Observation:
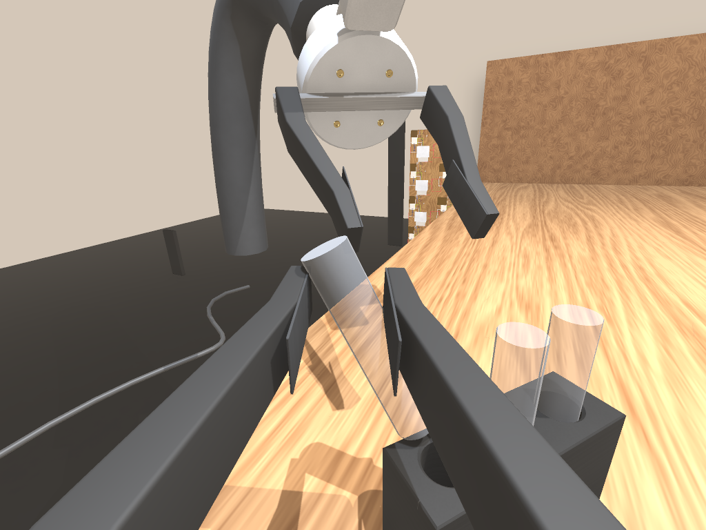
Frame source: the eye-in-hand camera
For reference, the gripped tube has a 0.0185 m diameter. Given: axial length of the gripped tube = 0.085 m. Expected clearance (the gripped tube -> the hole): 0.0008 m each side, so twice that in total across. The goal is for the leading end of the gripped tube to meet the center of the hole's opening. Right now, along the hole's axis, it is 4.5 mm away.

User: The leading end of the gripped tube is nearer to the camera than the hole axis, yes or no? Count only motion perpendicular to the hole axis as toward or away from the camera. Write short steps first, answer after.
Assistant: Lower end at (416, 422), hole at (446, 460)
Gap along the axis ≈ 4.5 mm
Pushed straight in, it lands at (416, 430)
Its miss has a component of 22.9 px further from the camera
Scale that way ≈ 2.03 px/mm
Offset = 22.9 / 2.03 = 11.3 mm
=> No

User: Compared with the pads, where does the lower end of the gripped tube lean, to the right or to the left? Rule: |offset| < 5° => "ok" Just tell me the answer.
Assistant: Right

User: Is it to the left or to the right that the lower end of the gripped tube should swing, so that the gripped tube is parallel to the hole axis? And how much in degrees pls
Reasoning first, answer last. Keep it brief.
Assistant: Lower end at (416, 422)
50 mm back along its center line: (366, 327)
If it were straight, that would be at (421, 319)
The difference has a component of 53.8 px to the left
At about 2.64 px/mm, that's 53.8 / 2.64 = 20.4 mm
Its top leans asin(20.4 / 50) = 24° that way, so its lower end points to the right
=> 24° left

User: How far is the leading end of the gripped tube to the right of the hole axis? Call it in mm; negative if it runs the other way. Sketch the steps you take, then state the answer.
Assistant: Lower end at (416, 422), hole at (446, 460)
Gap along the axis ≈ 4.5 mm
Pushed straight in, it lands at (416, 430)
Its miss has a component of 32.5 px to the left
Scale that way ≈ 2.55 px/mm
Offset = 32.5 / 2.55 = 12.7 mm
=> -12.7
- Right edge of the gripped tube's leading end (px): (435, 420)
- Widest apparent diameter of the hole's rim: 56 px
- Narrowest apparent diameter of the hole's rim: 43 px
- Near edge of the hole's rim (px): (446, 484)
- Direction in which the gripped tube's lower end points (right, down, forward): [0.44, 0.86, 0.27]
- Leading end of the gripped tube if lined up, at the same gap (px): (447, 451)
